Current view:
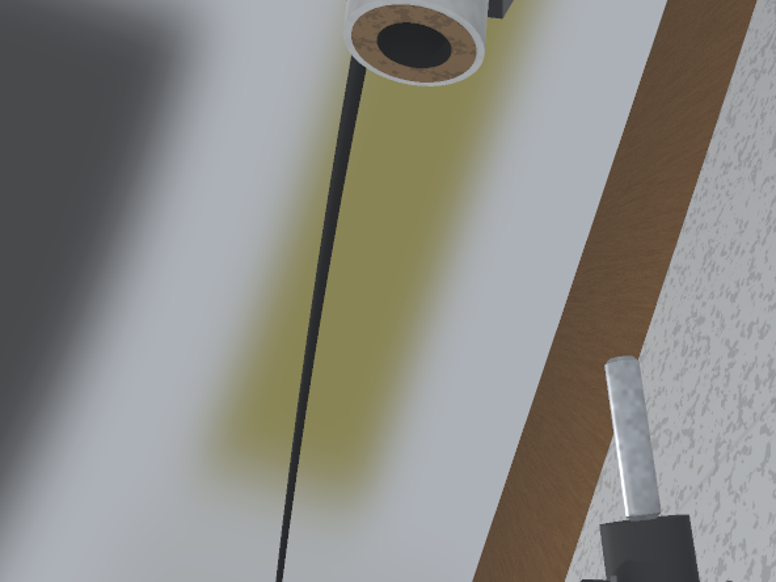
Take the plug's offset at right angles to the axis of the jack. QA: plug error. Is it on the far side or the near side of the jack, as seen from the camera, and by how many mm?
Far side, 44.6 mm
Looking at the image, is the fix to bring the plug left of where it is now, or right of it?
The fix is to bring it left.
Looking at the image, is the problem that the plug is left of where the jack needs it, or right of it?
It's right of it.
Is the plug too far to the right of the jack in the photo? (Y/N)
Y
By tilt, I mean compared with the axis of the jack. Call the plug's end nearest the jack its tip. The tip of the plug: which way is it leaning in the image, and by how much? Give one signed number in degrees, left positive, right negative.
9°
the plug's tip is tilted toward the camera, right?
yes
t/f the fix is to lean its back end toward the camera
true
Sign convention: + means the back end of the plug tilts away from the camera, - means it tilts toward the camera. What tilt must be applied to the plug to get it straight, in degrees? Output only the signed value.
-4
